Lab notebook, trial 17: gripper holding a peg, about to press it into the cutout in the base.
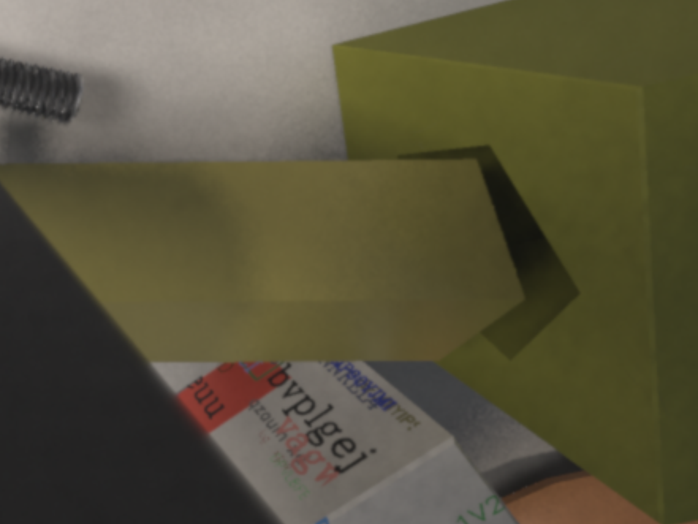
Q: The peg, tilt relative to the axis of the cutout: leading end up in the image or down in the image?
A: down
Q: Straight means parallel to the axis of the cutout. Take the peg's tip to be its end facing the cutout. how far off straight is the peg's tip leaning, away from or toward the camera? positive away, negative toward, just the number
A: +8.0°
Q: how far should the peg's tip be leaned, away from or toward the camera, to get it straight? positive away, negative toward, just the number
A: -8.0°
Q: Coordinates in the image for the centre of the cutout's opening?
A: x=470, y=242
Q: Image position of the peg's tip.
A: x=437, y=250
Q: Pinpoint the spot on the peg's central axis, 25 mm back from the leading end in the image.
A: x=281, y=251
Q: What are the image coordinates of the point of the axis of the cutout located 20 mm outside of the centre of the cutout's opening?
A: x=343, y=272
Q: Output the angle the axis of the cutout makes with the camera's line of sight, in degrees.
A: 58.5
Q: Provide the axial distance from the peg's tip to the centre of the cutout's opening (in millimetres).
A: 5.1
